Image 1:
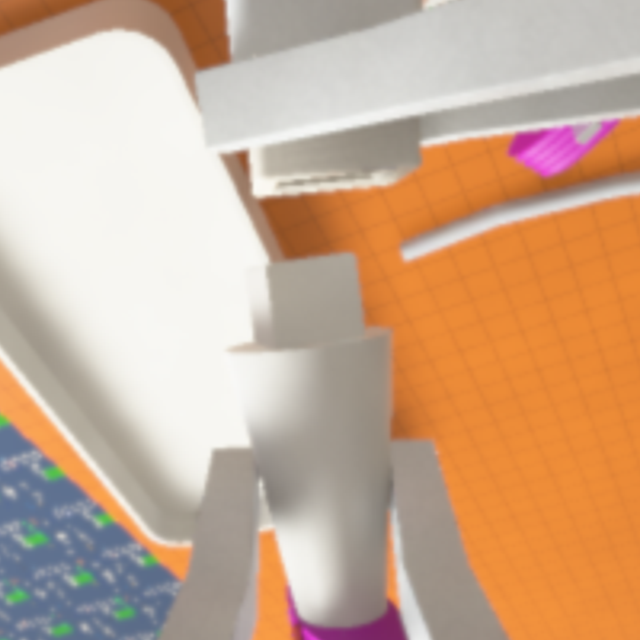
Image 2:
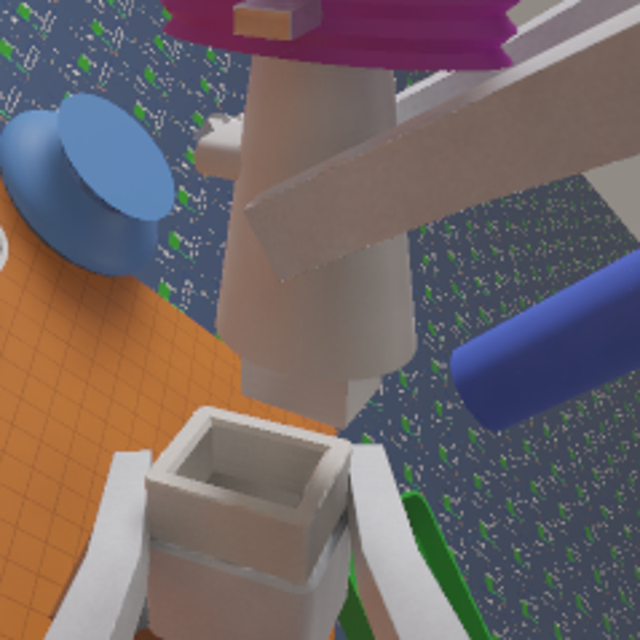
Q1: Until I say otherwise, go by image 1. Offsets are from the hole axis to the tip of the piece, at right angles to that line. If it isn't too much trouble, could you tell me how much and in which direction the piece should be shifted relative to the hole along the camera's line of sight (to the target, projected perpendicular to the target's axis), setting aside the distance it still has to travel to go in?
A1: 8.5 mm away from the camera
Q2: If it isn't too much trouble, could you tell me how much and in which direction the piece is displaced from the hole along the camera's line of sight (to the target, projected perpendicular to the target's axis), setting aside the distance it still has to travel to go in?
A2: 8.5 mm toward the camera
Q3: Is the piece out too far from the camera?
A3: No
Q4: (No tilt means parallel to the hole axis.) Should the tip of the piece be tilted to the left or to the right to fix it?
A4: The tip should be tilted to the right.
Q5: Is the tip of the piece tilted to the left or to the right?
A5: The tip is tilted to the left.
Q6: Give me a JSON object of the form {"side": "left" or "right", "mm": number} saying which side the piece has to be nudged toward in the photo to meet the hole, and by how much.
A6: {"side": "right", "mm": 6.1}
